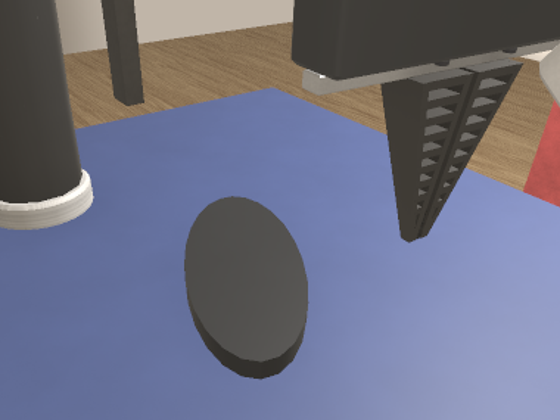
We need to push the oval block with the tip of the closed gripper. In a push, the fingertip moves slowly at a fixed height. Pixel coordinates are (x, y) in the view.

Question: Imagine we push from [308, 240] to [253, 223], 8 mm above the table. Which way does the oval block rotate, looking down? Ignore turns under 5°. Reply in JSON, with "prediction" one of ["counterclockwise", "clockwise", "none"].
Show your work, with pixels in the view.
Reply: In the view, it goes mostly left.
The center of mass is at [243, 269].
The push's line passes above the center of mass.
Pushing left, above the center of mass, turns it counterclockwise.
Answer: {"prediction": "counterclockwise"}
